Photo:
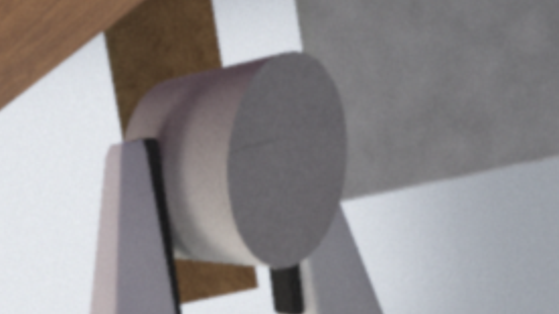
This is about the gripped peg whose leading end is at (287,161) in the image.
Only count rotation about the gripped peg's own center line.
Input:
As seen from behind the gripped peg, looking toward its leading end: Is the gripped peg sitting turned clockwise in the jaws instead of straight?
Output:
no
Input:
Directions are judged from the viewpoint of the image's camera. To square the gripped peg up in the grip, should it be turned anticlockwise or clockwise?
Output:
anticlockwise
